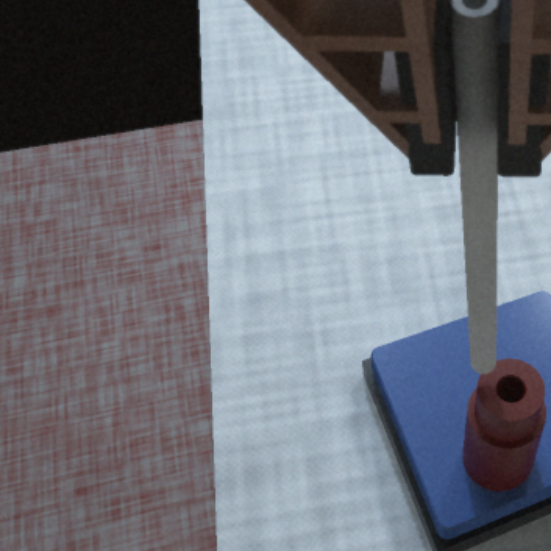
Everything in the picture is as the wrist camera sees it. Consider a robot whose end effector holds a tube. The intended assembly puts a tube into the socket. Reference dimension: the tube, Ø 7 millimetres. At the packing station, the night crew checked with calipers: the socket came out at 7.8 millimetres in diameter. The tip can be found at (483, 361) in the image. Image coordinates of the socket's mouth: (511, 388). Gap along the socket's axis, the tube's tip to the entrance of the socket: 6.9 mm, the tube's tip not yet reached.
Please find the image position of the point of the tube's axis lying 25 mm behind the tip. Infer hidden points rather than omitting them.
(482, 321)
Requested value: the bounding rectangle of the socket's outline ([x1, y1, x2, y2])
[496, 375, 525, 401]
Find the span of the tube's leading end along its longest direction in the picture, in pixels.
26 px
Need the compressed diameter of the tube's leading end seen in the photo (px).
24 px
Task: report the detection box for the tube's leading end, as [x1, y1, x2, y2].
[470, 349, 496, 374]
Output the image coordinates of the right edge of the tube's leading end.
(496, 363)
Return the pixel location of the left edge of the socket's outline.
(497, 386)
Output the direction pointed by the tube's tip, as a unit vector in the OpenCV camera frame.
[0.00, 0.52, 0.86]
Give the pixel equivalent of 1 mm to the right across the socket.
3.7
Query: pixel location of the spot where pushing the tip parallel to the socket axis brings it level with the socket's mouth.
(482, 373)
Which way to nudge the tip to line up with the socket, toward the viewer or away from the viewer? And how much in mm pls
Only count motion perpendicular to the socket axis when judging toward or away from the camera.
Toward, 3.1 mm
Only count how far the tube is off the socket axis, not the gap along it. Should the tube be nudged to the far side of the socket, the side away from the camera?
No
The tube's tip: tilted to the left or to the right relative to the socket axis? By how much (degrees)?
Right, 3°
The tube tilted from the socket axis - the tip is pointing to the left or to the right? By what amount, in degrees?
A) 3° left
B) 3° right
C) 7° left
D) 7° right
B
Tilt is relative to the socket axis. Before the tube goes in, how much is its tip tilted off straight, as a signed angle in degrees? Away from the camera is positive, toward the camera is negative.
+6°
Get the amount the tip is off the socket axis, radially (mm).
9.1 mm
